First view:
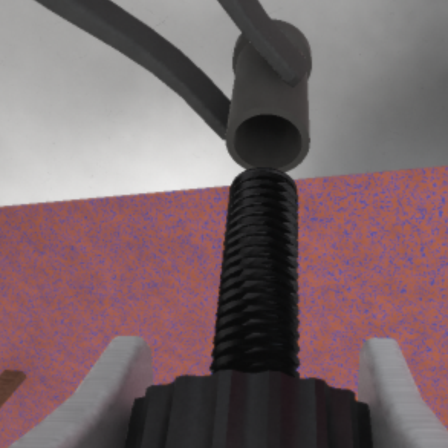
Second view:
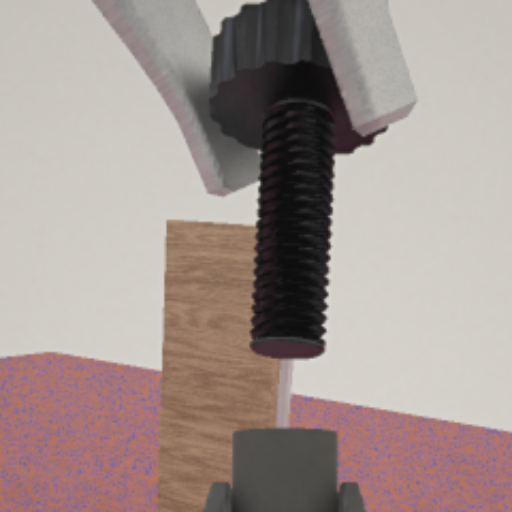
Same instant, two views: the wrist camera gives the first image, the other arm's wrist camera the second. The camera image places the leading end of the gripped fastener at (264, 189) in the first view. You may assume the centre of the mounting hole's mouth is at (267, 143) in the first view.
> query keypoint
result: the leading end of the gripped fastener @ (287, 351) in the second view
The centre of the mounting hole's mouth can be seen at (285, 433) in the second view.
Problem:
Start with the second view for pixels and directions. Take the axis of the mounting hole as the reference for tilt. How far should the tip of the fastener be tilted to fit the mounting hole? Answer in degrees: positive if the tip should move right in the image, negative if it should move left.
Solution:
+3°
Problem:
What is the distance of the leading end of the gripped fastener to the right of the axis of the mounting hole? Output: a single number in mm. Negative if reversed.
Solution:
0
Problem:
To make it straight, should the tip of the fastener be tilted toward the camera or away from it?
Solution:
The tip should be tilted 3° away from the camera.
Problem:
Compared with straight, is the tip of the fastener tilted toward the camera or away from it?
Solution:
The tip is tilted 3° toward the camera.
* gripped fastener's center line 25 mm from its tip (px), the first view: (259, 283)
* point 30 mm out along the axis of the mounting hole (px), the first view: (262, 231)
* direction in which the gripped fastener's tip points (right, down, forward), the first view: [0.01, -0.76, 0.64]
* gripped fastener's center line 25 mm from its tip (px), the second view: (293, 232)
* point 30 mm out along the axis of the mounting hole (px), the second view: (285, 287)
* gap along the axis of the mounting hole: 17 mm
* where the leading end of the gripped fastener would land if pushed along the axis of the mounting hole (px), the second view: (287, 433)
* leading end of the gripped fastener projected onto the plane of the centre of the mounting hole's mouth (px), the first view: (266, 144)
